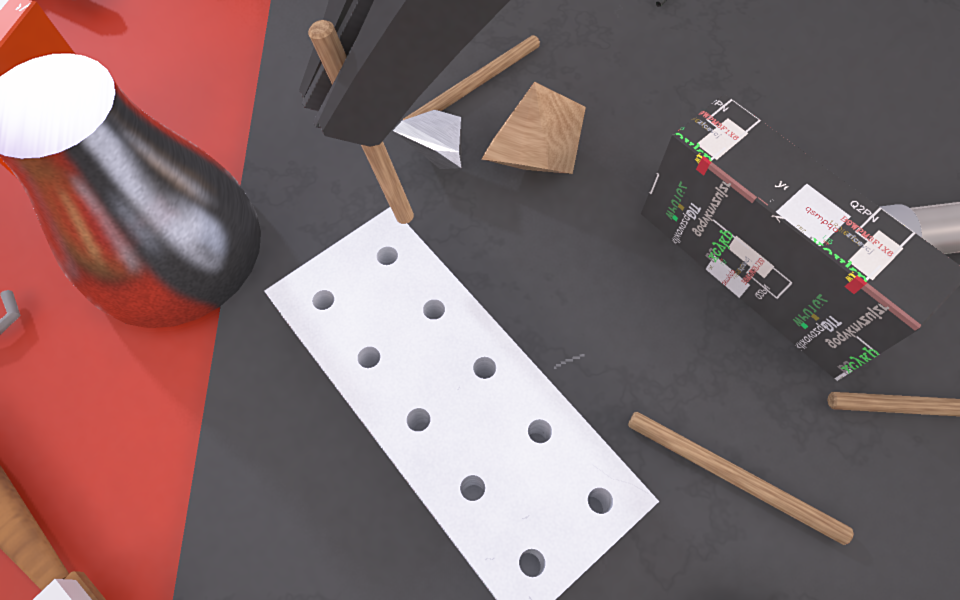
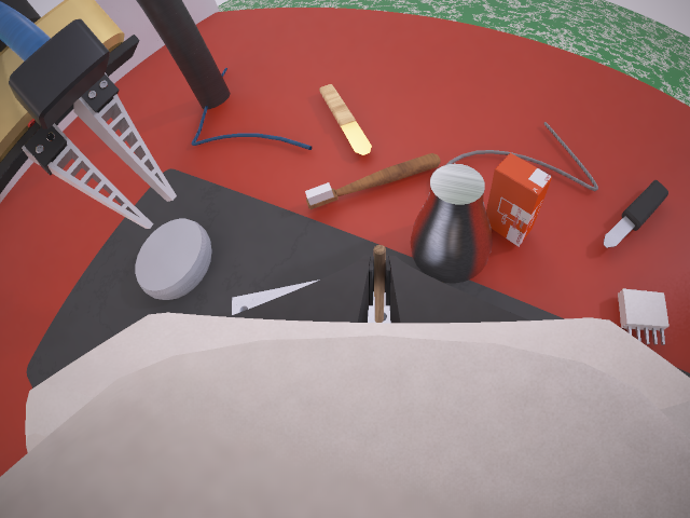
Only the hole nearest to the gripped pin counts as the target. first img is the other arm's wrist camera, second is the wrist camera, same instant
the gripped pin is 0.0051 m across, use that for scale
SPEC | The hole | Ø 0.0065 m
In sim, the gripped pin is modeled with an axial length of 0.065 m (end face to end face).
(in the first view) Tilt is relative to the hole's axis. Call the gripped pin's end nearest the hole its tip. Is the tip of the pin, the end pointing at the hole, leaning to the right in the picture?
Yes
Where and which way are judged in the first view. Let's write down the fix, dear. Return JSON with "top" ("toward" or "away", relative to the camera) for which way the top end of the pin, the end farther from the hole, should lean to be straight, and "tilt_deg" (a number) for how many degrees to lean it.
{"top": "toward", "tilt_deg": 4}
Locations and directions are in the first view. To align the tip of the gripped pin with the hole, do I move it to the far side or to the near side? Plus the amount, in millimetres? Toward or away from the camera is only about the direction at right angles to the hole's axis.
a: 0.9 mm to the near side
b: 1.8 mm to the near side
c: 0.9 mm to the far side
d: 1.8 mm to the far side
b
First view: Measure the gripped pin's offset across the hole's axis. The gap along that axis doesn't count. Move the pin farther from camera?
No
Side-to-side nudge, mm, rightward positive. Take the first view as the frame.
-7.8 mm
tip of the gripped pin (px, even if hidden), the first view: (405, 217)
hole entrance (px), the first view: (387, 255)
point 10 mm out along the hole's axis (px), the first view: (382, 238)
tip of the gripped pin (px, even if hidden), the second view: (379, 319)
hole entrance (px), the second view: (381, 316)
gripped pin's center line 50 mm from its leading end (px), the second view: (379, 269)
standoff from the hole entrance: 15.3 mm
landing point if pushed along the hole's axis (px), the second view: (381, 328)
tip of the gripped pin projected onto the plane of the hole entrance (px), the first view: (411, 244)
